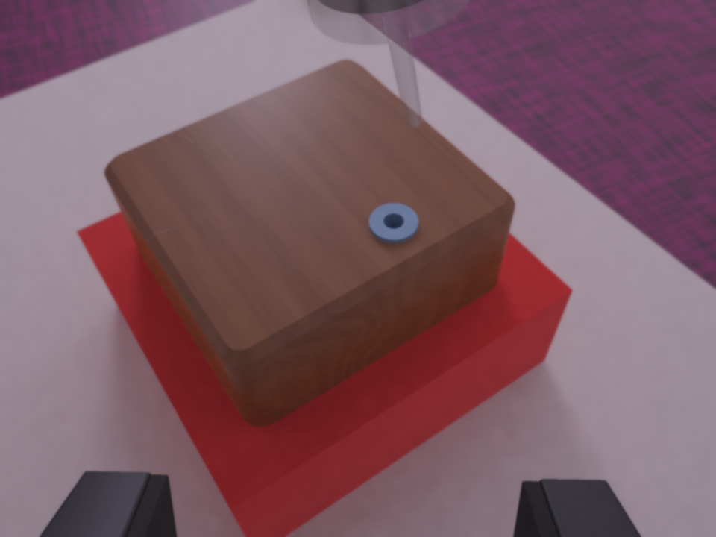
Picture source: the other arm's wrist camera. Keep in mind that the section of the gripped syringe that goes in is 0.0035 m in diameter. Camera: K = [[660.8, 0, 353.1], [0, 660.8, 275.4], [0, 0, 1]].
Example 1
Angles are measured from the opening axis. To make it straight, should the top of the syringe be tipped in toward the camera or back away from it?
It should be tipped 1.8 degrees back away from the camera.
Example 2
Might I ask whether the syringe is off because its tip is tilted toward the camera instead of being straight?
No
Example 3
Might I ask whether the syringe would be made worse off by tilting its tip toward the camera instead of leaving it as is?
No
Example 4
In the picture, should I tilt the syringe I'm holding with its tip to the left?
Yes
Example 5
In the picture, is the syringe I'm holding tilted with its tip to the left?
No
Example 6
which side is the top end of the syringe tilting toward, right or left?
left
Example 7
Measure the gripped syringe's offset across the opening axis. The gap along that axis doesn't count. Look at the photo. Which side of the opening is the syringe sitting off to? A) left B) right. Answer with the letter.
B
